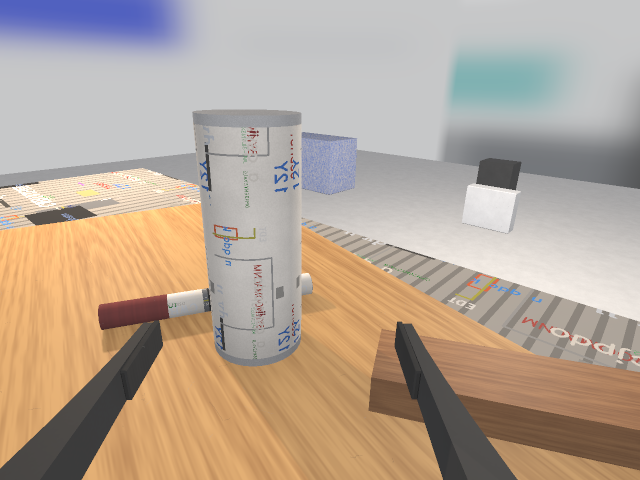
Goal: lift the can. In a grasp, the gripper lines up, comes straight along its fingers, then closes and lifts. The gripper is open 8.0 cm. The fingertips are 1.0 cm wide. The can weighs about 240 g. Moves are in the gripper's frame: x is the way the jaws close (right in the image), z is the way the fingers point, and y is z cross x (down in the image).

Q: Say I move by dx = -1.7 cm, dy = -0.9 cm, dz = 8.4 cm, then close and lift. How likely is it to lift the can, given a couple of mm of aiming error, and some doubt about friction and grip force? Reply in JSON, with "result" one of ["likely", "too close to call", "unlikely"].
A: {"result": "too close to call"}
